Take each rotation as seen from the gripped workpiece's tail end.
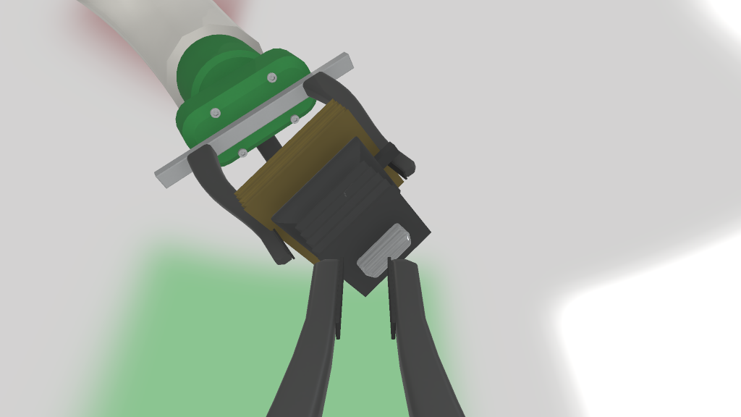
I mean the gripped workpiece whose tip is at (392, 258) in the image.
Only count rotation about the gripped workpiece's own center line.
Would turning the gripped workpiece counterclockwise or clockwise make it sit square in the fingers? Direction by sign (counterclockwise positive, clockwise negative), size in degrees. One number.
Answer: 12
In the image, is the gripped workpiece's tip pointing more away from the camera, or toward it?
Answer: Toward
